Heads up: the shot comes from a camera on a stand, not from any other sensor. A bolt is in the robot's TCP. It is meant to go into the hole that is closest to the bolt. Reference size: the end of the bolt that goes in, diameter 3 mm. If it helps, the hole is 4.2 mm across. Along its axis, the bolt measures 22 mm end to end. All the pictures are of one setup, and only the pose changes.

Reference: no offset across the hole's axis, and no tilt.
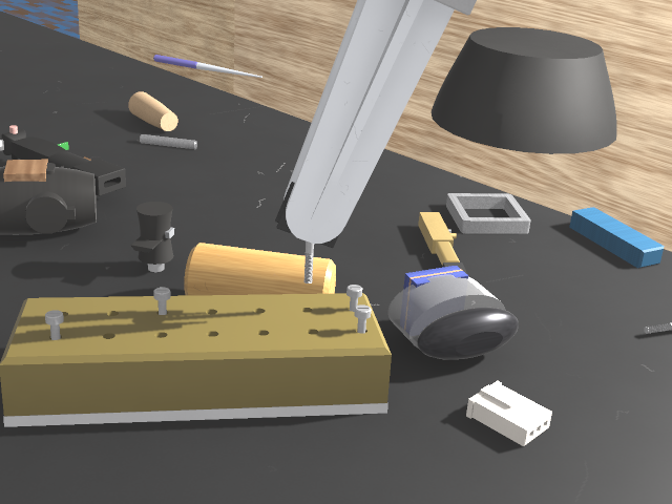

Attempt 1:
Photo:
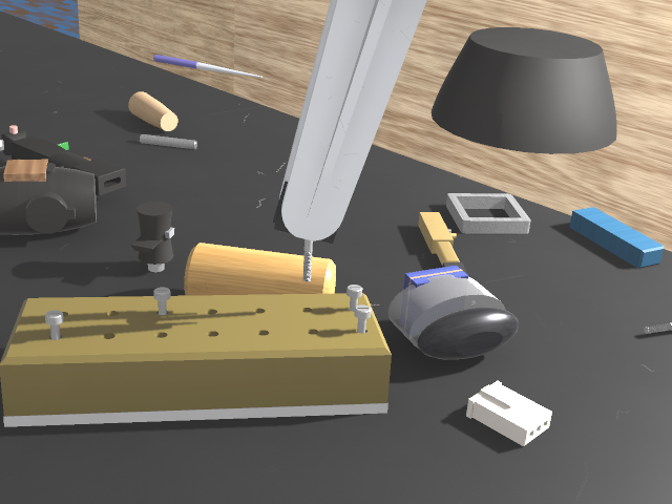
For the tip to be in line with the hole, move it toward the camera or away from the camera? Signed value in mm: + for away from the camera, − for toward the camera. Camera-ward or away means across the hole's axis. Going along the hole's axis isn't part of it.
0.1
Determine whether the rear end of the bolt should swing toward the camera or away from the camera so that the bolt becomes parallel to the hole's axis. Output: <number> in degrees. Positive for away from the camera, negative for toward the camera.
0

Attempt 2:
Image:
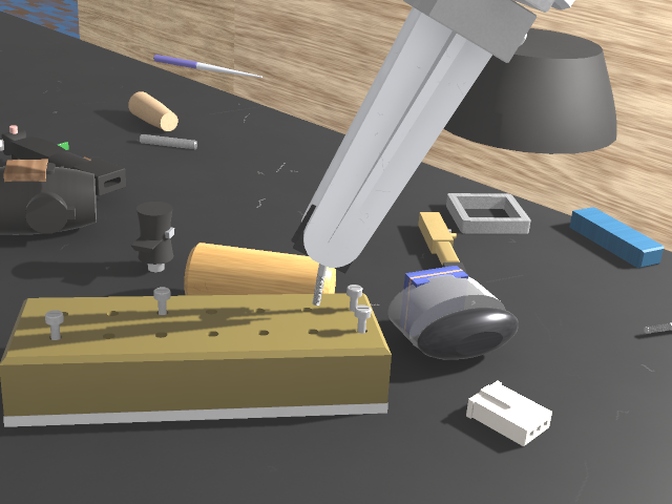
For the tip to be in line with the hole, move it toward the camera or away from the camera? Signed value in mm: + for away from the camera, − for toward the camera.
-0.4
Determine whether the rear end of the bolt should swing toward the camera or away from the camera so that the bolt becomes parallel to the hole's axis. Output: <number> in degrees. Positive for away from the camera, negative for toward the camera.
-1

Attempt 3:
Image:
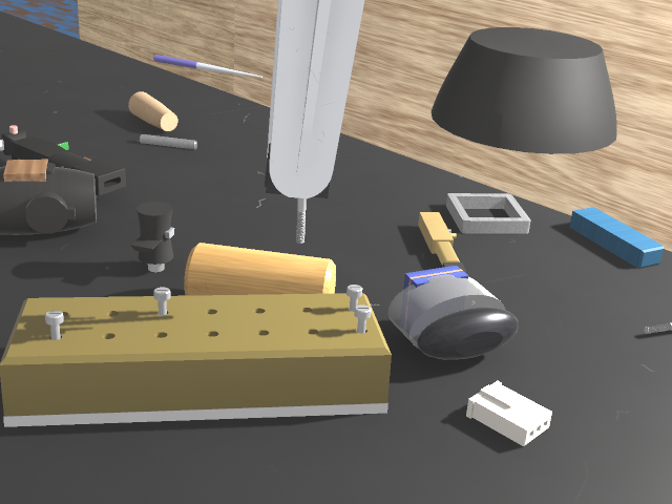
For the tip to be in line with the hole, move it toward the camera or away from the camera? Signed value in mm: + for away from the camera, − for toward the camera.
-0.2
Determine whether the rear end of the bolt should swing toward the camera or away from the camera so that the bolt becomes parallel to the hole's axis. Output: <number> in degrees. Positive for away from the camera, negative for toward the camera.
-1

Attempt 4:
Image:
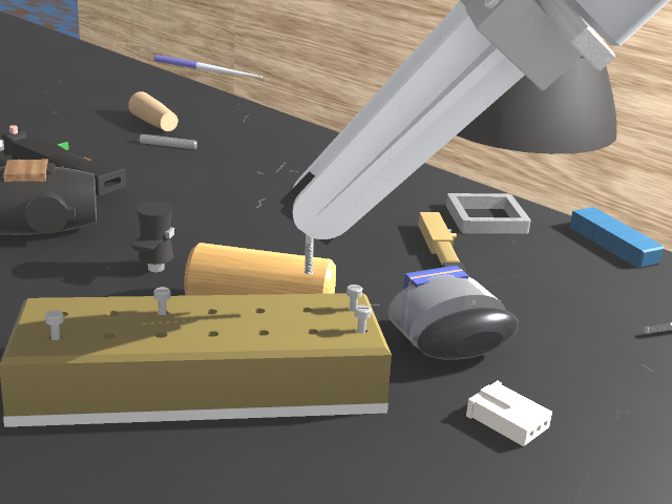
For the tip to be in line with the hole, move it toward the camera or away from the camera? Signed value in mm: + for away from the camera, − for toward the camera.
1.0
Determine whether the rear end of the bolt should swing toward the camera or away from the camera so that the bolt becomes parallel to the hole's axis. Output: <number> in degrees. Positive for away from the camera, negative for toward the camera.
-1

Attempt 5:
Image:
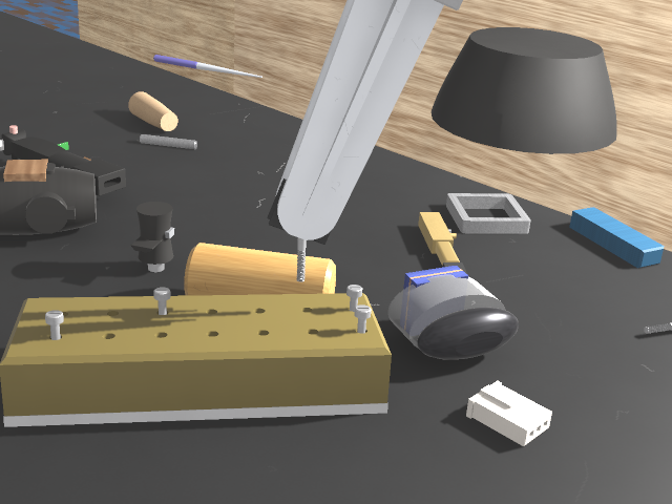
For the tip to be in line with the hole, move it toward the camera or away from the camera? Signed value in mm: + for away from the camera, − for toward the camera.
0.0
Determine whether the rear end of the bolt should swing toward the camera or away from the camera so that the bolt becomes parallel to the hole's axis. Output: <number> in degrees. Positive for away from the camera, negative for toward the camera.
-5

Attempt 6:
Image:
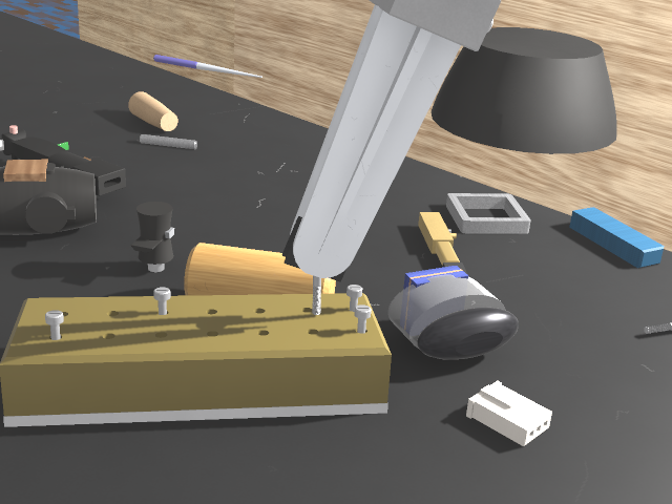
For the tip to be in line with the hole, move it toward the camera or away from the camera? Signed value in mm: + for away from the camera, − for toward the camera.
4.2
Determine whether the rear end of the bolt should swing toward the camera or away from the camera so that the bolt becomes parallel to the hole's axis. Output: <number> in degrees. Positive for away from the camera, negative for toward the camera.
5

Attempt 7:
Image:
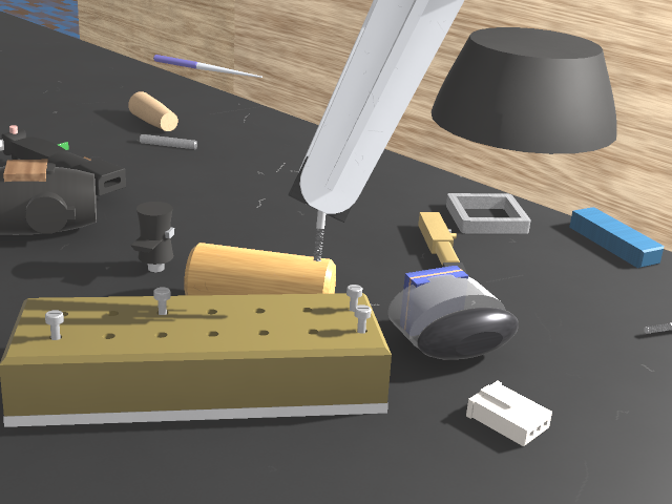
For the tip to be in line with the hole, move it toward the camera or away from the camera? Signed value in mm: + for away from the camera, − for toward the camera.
0.7
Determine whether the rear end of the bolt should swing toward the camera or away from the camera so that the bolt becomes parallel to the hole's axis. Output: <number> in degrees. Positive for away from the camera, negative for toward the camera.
-18
